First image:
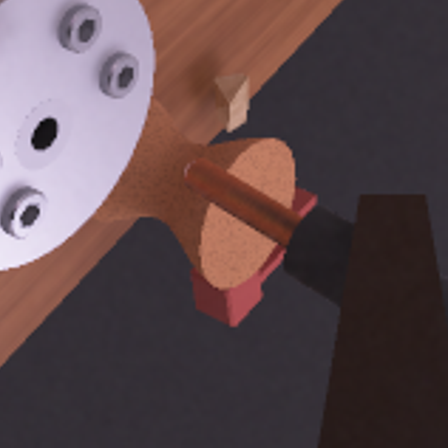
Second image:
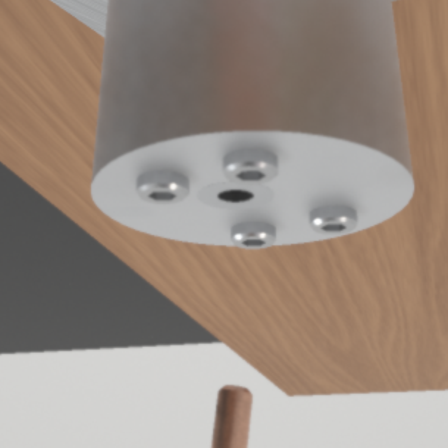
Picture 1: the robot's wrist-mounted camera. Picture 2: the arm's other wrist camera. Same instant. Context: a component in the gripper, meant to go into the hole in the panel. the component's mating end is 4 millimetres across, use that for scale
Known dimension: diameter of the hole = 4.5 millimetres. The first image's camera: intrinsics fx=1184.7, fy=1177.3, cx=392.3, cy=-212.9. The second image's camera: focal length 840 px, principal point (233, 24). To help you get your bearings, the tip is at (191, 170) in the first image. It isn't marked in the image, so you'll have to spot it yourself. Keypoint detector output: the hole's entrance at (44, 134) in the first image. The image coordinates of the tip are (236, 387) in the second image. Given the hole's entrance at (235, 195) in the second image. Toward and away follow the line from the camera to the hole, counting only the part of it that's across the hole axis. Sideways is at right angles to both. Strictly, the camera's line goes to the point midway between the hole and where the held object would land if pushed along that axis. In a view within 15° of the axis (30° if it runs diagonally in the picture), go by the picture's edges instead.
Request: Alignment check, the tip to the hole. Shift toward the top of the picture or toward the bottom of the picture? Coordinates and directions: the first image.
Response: down
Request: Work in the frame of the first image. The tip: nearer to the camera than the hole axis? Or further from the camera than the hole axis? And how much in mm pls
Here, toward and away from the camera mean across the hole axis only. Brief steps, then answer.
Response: The first image: tip at (191, 170), hole at (44, 134)
The second image: tip at (236, 387), hole at (235, 195)
Let g be the gap along the axis, d the offset away from the first image's camera, and s the offset downward in the first image
s ≈ -3.1 mm
In the first image it looks 18.0 mm out along the axis: 0.76 g + 0.65 d + 0.01 s = 18.0
In the second image it looks 0.0 mm across the axis (right is positive): -0.7 d - 0.71 s = 0.0
Solving: g = 21.0 mm, d = 3.1 mm
So: further, 3.1 mm
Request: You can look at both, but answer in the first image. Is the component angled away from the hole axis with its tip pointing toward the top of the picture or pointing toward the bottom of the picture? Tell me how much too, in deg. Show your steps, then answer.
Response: Tip at (191, 170)
20 mm back along its center line: (319, 248)
If it were straight, that would be at (324, 227)
The difference has a component of 21.1 px toward the bottom of the picture
At about 9.25 px/mm, that's 21.1 / 9.25 = 2.3 mm
Its back end leans asin(2.3 / 20) = 7° that way, so its tip points toward the top of the picture
So: up, 7°
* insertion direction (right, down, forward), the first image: [-0.85, -0.16, 0.51]
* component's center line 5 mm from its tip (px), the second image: (230, 436)
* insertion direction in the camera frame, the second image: [0.00, -0.85, 0.53]
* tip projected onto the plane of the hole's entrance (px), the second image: (235, 207)
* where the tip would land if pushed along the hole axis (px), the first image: (70, 118)
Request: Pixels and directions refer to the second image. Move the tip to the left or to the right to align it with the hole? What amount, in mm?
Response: 0.0 mm
